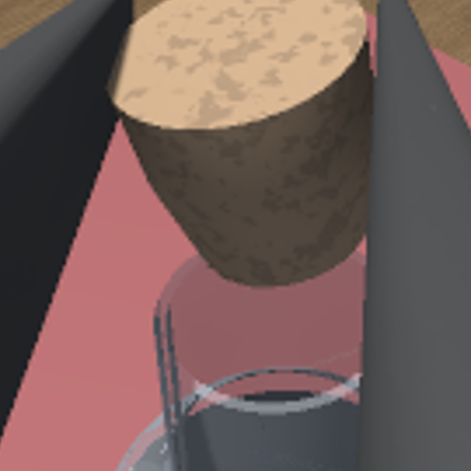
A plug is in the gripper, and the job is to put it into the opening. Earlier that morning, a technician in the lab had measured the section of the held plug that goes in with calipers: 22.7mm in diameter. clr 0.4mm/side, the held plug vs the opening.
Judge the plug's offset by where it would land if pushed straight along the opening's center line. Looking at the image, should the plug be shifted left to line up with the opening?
Yes
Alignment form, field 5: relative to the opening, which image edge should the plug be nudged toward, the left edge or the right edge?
Left edge
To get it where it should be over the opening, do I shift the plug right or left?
left
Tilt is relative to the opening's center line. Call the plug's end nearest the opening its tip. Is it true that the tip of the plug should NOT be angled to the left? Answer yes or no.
no
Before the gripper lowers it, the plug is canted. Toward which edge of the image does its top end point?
Left
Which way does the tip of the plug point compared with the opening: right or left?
Right
